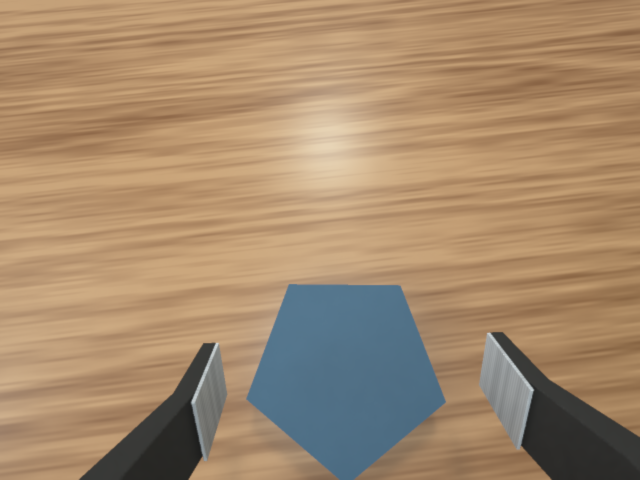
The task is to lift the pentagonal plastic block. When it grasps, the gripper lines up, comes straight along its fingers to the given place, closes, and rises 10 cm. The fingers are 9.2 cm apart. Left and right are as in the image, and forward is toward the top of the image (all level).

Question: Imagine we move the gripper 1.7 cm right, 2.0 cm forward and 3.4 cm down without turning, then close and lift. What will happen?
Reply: A finger hits the pentagonal plastic block on the way in.

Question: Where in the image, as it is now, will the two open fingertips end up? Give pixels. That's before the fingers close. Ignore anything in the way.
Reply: (284, 321) and (482, 313)

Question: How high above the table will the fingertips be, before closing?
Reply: 1.5 cm

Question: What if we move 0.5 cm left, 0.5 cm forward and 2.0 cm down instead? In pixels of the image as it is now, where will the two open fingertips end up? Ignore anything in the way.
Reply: (224, 356) and (447, 348)

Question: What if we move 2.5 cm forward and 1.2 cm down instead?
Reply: (236, 304) and (461, 295)

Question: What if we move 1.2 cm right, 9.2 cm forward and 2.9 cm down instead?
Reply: (277, 177) and (455, 171)
